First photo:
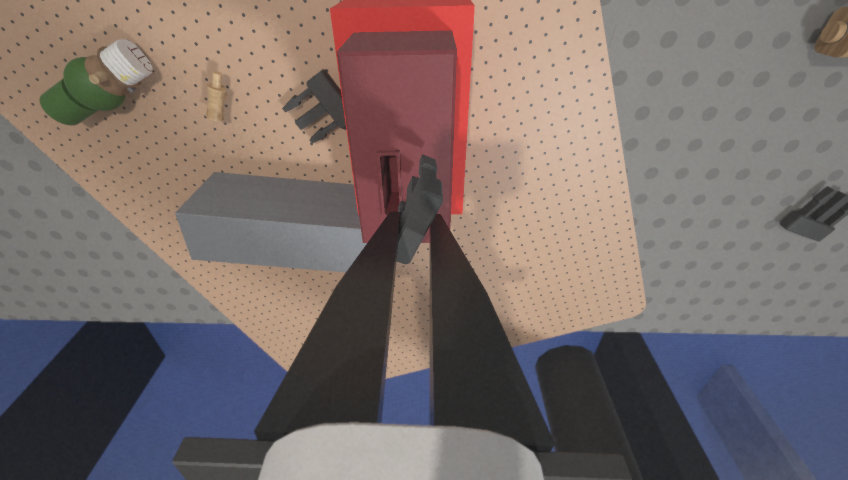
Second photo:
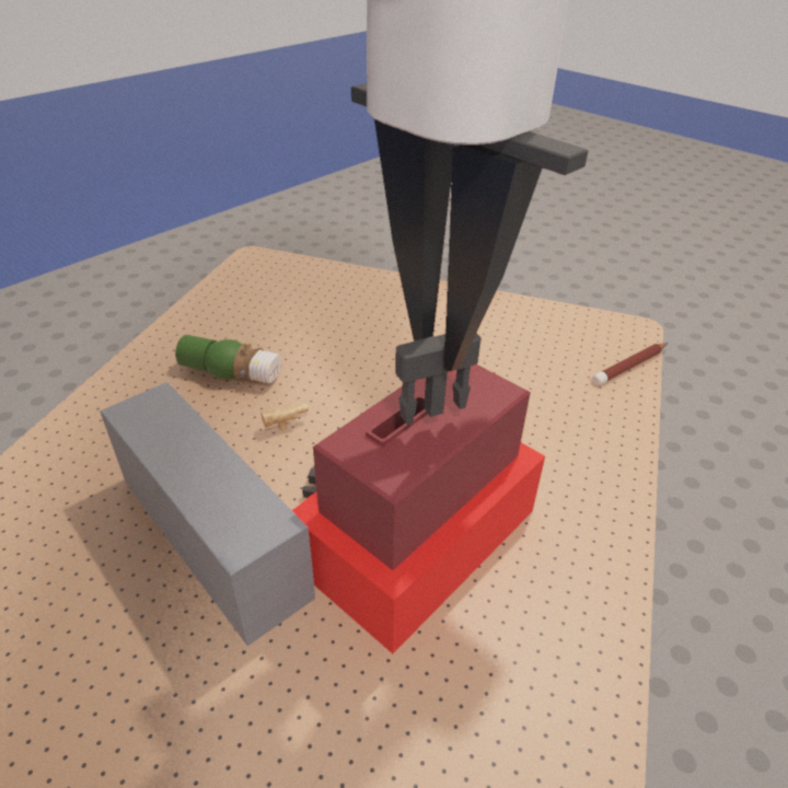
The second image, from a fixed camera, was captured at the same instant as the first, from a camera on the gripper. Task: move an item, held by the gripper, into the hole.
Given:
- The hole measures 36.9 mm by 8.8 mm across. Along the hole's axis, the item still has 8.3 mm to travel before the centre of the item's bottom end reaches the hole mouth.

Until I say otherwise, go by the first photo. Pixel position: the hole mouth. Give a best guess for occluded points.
(390, 187)
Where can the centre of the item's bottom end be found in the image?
(416, 183)
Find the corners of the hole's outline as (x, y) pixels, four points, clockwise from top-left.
(379, 155), (396, 155), (400, 215), (384, 215)
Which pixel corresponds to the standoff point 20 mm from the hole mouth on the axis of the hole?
(387, 206)
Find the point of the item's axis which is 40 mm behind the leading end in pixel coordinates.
(414, 229)
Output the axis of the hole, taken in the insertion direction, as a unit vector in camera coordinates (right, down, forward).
[0.03, -0.61, 0.79]
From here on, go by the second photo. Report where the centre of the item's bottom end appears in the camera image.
(433, 411)
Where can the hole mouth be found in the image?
(401, 417)
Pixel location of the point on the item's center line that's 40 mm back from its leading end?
(438, 344)
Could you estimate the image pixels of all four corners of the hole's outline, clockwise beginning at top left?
(369, 431), (419, 396), (432, 403), (382, 439)
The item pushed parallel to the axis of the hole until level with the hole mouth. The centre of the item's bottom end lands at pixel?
(432, 424)
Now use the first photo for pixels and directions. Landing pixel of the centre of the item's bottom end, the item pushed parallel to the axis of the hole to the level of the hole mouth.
(417, 175)
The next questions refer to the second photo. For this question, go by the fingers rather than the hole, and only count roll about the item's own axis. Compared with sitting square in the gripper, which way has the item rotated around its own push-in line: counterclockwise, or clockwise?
It has rotated clockwise, by 20.3 degrees.
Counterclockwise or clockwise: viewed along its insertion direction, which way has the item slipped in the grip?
It has slipped clockwise in the grip.
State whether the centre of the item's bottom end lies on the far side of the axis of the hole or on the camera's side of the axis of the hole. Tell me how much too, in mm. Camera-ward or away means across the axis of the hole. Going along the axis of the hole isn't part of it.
camera's side, 4 mm
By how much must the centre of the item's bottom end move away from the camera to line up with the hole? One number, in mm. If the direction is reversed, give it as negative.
4
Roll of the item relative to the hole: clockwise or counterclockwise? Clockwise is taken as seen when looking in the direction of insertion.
clockwise
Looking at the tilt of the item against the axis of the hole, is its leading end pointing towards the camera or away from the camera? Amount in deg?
away, 0.2 deg
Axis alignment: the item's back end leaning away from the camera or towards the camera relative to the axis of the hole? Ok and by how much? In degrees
towards, 0.2 deg
